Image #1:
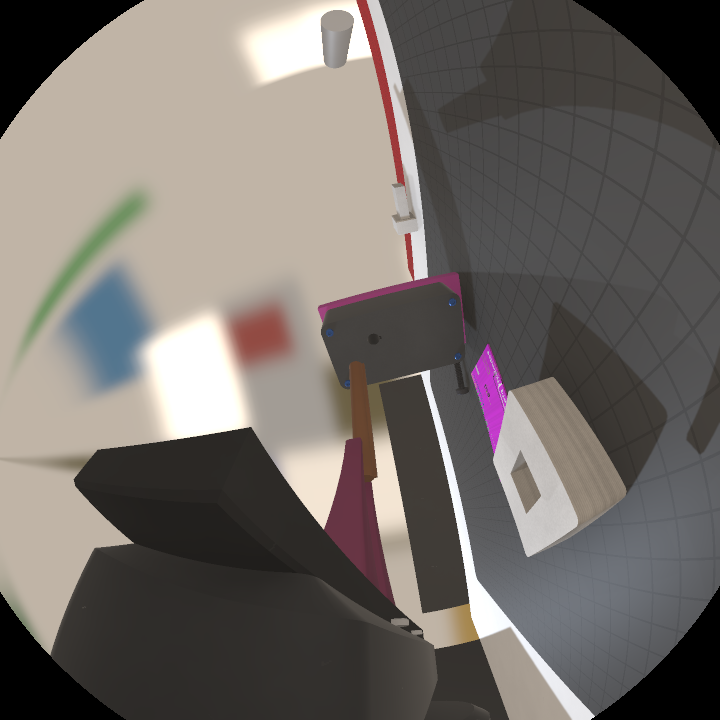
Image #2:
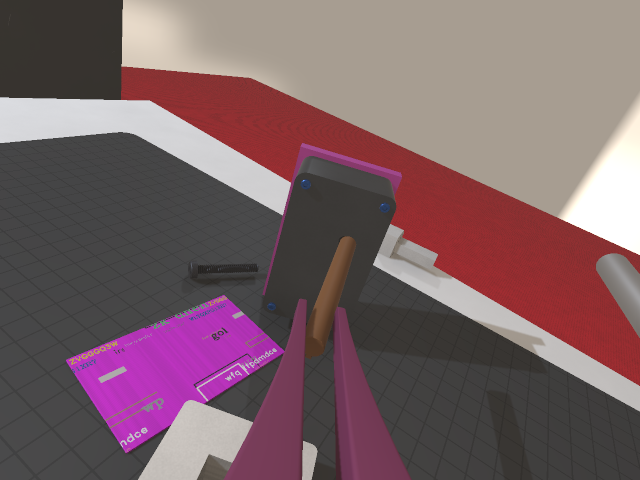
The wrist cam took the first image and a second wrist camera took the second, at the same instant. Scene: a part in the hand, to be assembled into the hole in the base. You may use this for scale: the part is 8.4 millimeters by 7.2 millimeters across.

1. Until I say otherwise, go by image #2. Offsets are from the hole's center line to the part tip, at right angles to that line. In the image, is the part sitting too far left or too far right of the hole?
Right
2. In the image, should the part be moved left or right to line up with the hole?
Left
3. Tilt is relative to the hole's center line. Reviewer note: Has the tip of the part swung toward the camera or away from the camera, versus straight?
The tip has swung 2° away from the camera.
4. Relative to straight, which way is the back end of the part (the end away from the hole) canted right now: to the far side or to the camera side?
Camera side
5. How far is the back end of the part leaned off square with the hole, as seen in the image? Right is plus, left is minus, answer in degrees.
-8°
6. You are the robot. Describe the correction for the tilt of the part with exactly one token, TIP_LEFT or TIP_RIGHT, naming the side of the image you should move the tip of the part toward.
TIP_LEFT
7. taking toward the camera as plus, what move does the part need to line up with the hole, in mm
-12.2 mm
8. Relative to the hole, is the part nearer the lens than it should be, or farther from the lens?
Nearer
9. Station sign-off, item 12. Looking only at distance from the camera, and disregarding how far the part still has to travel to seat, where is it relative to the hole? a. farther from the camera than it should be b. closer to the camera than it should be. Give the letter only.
b
